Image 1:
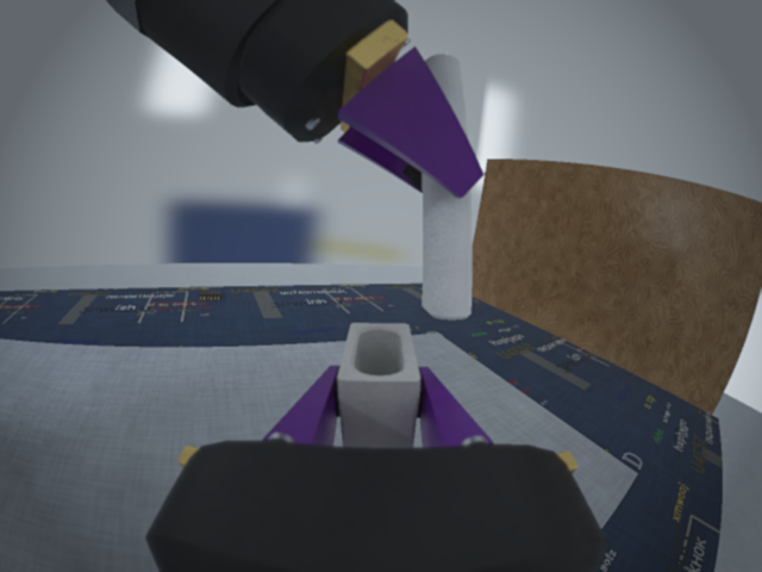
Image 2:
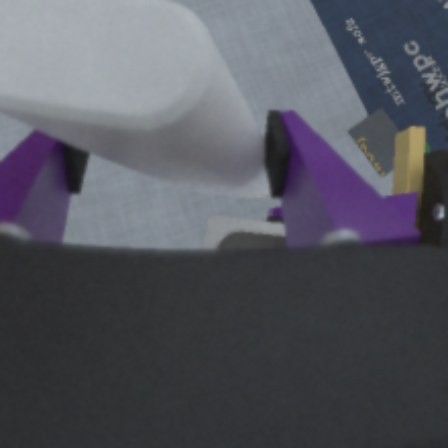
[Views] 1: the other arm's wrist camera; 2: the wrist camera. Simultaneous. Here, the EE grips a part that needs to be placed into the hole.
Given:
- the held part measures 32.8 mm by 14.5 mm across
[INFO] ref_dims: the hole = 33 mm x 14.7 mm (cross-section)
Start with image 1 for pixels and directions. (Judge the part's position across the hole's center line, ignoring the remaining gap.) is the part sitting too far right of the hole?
yes
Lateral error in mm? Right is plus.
21.7 mm
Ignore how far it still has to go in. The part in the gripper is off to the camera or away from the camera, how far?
Away from the camera, 21.2 mm.
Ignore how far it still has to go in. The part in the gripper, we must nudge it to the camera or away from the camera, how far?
To the camera, 21.2 mm.
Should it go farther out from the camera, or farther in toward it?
Farther in toward the camera, 21.2 mm.
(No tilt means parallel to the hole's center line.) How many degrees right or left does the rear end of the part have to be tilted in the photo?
2° right.
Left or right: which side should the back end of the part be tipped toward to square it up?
Right
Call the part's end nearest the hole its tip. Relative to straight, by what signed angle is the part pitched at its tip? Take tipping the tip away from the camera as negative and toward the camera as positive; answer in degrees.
+10°
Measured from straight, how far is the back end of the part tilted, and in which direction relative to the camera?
10°, away from the camera
